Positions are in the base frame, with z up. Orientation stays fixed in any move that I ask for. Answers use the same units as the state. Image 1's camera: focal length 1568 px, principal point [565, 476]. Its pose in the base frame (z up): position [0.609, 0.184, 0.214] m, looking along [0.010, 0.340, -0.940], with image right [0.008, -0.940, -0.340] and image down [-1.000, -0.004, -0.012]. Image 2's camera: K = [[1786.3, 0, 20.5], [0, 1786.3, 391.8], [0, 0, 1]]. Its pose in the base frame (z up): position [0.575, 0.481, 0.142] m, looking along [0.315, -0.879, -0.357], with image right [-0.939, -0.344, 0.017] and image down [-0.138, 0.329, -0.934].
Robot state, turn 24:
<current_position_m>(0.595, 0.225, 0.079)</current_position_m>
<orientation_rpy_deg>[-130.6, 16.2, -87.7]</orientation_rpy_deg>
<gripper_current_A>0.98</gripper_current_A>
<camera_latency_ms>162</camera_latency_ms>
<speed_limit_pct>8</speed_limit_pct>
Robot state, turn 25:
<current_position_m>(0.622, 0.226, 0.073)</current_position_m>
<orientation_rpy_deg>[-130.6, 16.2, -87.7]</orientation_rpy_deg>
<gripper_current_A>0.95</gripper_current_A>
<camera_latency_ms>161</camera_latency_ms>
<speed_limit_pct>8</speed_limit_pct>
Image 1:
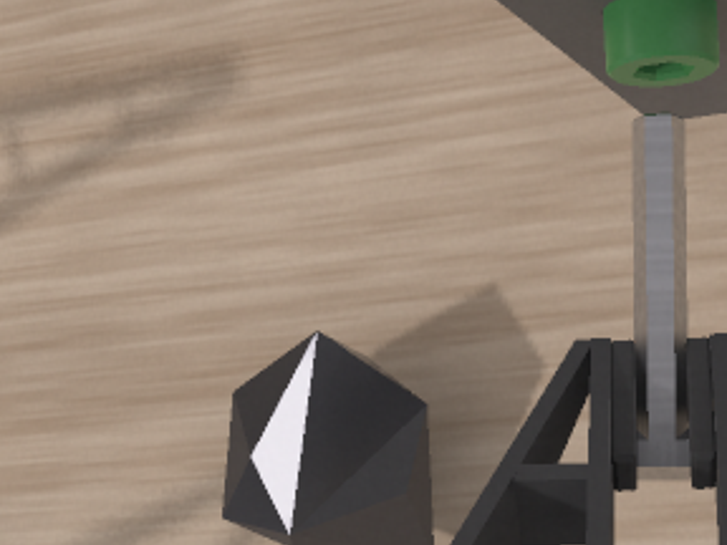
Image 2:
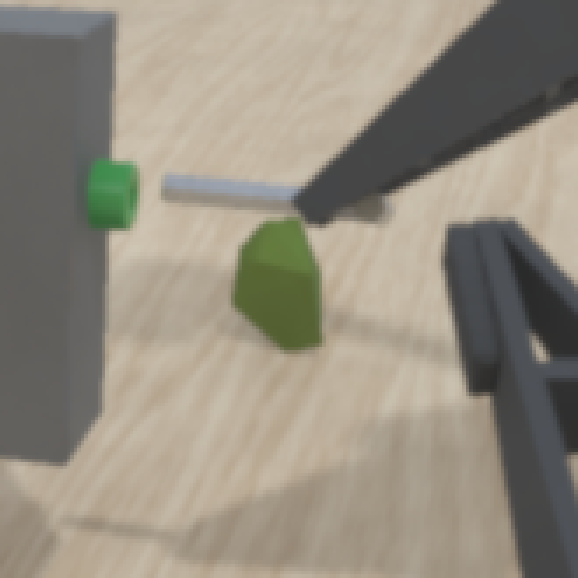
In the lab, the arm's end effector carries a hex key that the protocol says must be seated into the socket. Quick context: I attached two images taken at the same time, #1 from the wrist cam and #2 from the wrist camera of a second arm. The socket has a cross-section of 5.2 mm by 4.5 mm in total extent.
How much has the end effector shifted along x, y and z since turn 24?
(0.027, 0.001, -0.006)
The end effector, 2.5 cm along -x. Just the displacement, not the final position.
(-0.025, 0.000, 0.000)
